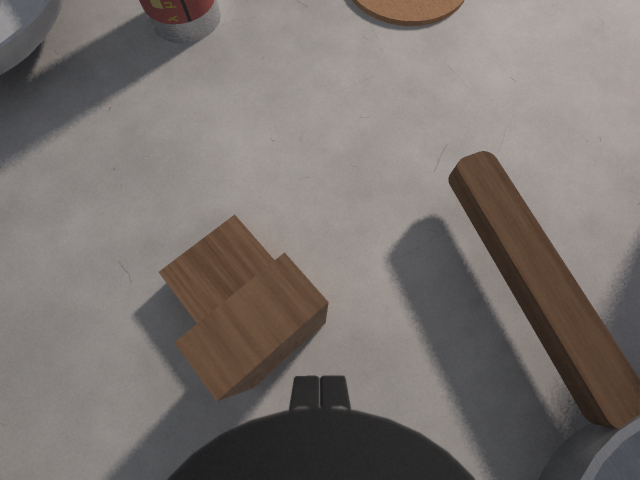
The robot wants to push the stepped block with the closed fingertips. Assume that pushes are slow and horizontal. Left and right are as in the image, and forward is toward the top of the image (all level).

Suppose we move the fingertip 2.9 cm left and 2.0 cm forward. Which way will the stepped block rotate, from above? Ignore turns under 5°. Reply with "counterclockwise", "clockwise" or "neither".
clockwise
